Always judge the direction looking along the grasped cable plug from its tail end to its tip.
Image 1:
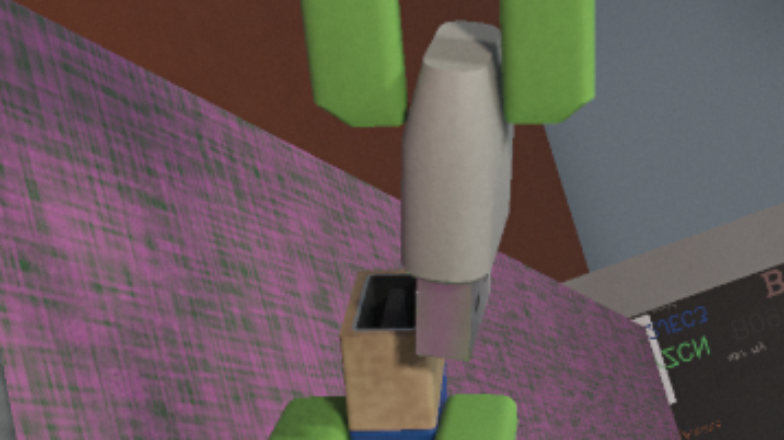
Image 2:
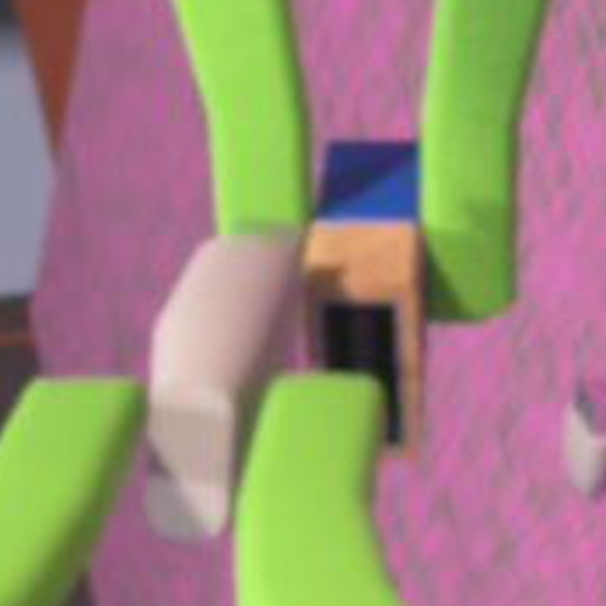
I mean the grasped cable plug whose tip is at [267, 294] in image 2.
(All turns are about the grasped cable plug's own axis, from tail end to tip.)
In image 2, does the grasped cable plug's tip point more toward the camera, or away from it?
Away
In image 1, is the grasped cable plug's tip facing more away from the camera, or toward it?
Away
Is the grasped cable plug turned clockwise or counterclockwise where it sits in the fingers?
Clockwise
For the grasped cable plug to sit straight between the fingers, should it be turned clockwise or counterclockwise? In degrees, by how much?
7° counterclockwise
